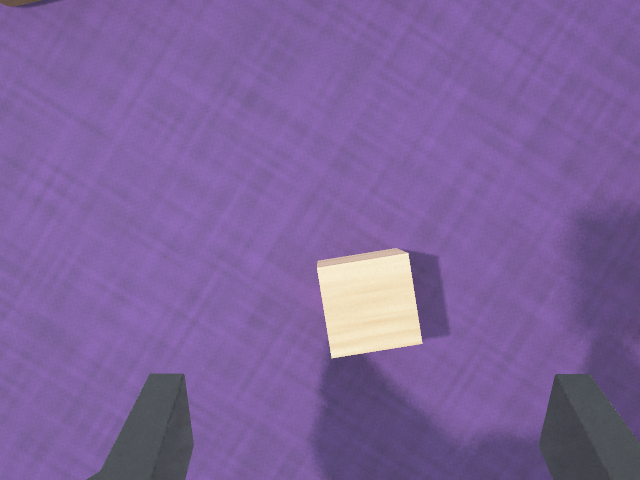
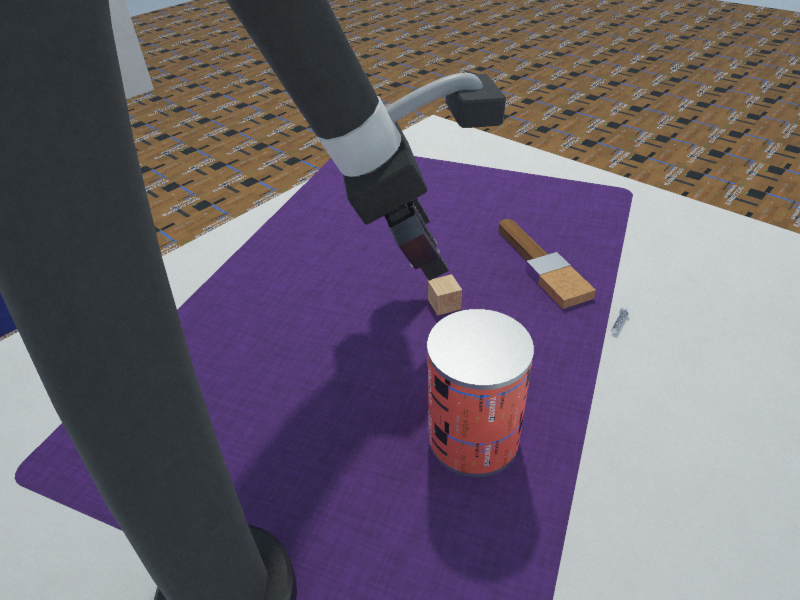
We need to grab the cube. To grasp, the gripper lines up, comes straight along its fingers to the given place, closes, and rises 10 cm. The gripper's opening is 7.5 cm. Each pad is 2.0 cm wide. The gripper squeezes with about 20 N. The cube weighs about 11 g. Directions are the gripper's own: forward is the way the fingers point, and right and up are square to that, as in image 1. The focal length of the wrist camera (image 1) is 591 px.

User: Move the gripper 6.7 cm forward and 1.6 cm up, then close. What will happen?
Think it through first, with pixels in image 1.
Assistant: Open fingertips: [227, 211] and [478, 211]
Their height above the table: 1.9 cm
Way in: clear.
The fingers overlap it by 1.3 cm from their tips.
They only catch its edge, so the first finger pushes it aside.
Answer: A finger catches its edge, and pushes it aside.

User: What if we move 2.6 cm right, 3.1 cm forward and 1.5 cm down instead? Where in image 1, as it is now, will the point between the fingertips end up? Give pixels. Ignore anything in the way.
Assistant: [454, 370]

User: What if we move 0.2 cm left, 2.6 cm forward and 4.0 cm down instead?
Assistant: [347, 452]

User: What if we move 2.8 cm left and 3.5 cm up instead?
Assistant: [220, 264]
